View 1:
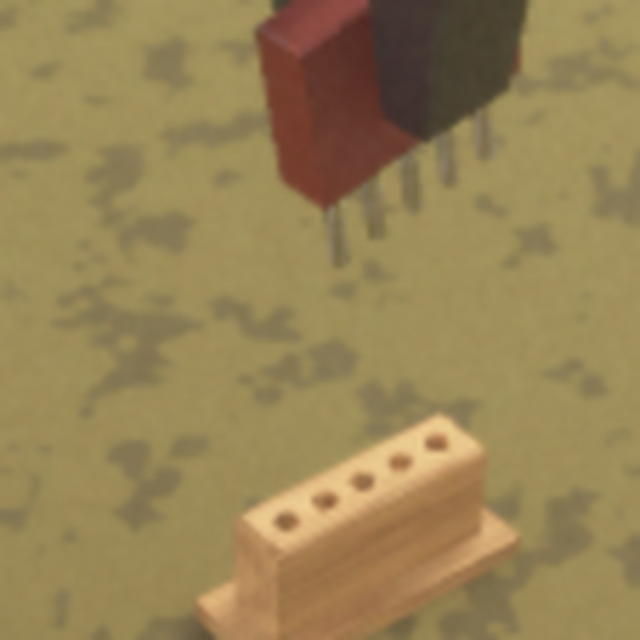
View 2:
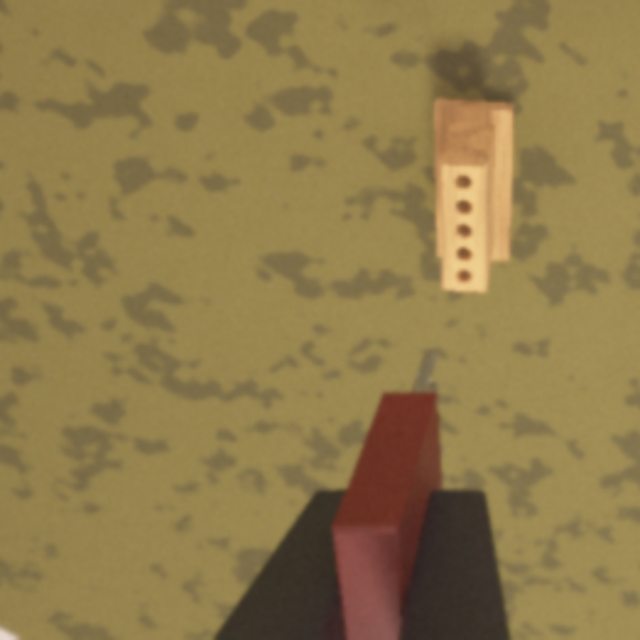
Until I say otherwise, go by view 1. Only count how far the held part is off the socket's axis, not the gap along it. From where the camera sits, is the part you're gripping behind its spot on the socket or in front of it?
Behind
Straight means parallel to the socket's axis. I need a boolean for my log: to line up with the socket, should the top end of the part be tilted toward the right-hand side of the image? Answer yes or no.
yes
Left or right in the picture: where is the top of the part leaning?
Left
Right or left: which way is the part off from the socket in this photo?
It's off to the right.
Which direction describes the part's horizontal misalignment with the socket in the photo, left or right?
Right
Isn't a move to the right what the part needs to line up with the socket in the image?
No
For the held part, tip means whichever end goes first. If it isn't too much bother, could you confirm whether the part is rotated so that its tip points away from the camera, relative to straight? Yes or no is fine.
Yes
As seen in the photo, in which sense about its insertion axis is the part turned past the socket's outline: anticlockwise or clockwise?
anticlockwise
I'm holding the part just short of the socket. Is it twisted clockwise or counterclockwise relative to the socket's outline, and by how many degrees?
Counterclockwise, 4 degrees.
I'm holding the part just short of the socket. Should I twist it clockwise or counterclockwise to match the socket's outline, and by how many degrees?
Clockwise, 4 degrees.
